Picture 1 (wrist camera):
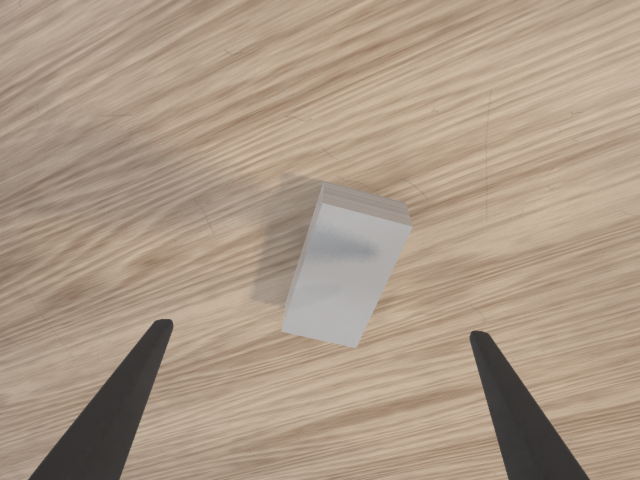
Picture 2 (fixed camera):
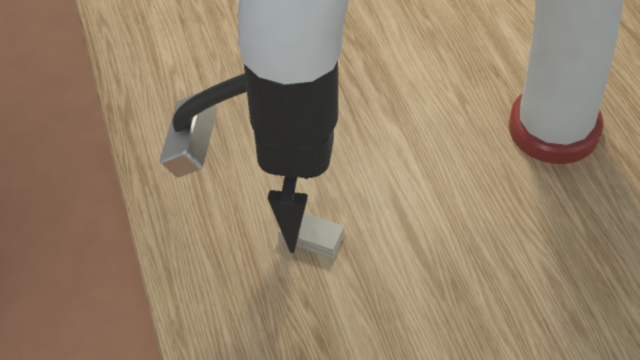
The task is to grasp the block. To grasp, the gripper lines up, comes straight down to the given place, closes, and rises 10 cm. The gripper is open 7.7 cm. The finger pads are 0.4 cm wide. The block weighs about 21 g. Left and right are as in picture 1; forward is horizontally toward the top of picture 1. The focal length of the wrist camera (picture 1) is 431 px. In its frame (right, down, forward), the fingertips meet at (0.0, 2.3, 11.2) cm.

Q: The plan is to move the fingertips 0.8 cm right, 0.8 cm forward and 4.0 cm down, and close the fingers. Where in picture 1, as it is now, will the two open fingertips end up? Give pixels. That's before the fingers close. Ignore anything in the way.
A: (231, 218) and (467, 226)

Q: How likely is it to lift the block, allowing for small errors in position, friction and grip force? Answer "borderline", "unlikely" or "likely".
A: likely
